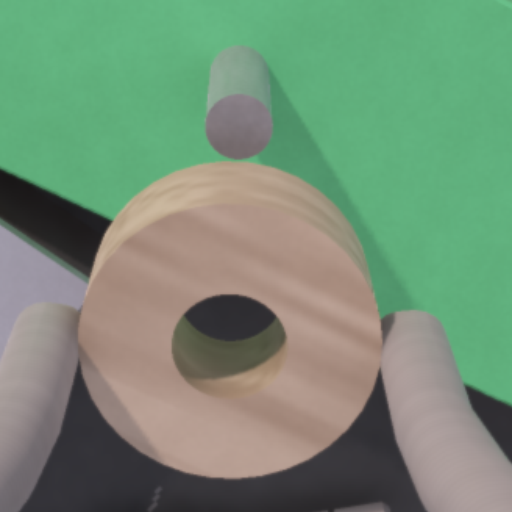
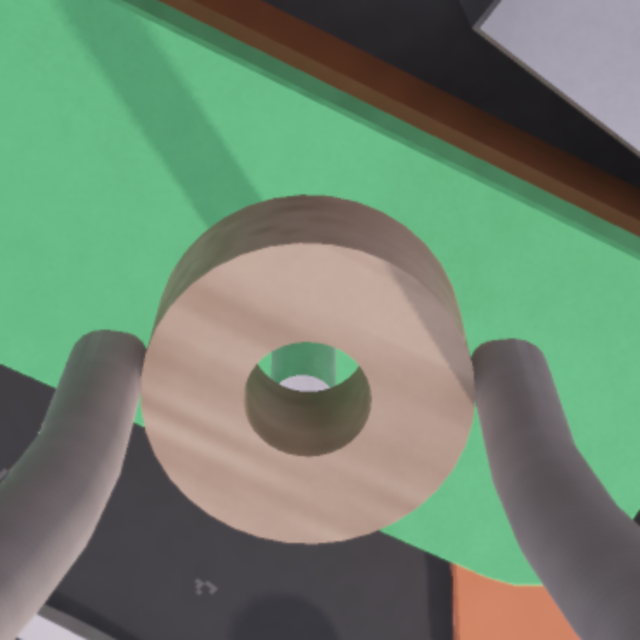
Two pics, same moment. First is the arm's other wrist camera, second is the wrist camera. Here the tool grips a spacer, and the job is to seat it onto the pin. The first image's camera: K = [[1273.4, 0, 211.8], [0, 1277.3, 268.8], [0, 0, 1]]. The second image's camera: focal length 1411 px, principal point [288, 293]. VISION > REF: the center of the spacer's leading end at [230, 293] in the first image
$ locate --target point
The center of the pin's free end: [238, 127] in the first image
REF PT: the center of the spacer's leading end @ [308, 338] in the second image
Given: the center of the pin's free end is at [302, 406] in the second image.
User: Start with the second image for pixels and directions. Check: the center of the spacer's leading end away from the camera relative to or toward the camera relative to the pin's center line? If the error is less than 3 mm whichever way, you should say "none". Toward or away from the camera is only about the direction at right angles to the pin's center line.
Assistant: Toward
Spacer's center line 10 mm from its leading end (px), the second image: [307, 387]
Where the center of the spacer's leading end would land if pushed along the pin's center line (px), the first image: [231, 246]
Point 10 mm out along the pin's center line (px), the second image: [301, 453]
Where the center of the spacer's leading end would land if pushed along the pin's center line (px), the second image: [309, 285]

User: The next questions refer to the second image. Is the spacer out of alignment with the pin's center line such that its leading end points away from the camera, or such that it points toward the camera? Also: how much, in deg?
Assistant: 0°
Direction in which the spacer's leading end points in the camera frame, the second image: [0.02, -0.39, 0.92]
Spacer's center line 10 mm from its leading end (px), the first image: [229, 335]
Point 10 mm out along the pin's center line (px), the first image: [238, 155]
